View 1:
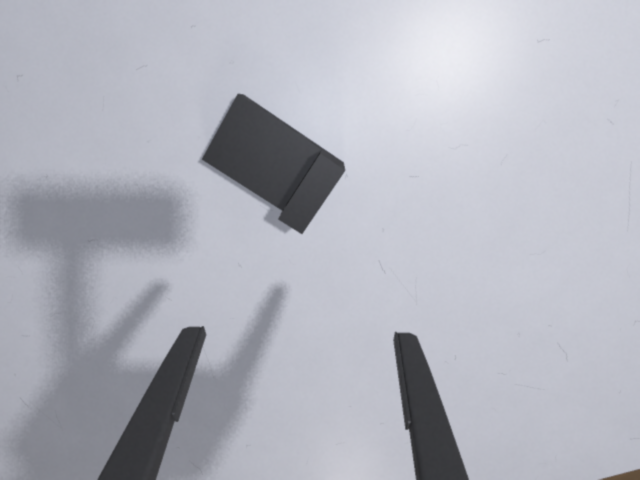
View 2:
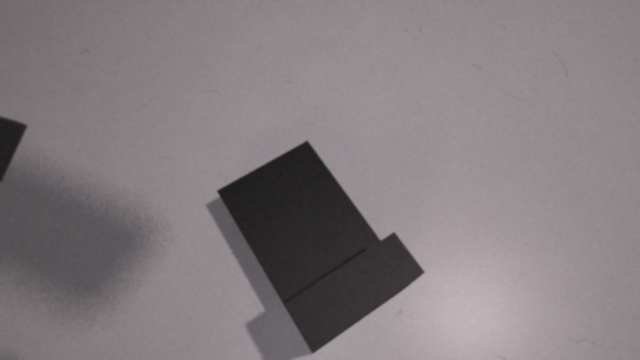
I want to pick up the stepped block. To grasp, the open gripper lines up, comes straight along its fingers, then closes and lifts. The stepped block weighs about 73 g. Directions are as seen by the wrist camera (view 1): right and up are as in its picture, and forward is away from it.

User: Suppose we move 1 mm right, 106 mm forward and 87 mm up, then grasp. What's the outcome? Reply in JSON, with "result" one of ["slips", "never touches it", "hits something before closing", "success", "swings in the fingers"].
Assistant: {"result": "slips"}
